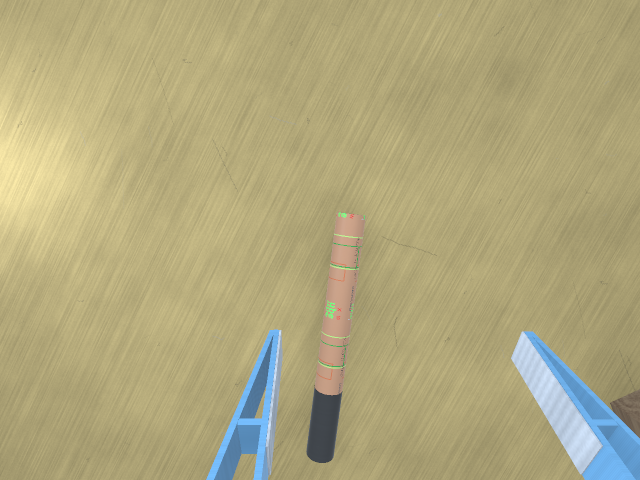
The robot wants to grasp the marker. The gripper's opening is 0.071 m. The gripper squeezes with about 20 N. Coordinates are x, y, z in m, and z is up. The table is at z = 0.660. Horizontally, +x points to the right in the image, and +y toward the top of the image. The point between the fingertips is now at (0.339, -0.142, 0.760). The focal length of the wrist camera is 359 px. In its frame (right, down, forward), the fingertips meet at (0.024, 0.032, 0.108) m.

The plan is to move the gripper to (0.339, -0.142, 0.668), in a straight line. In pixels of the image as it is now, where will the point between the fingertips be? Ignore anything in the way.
(359, 281)

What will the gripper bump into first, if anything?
Nothing
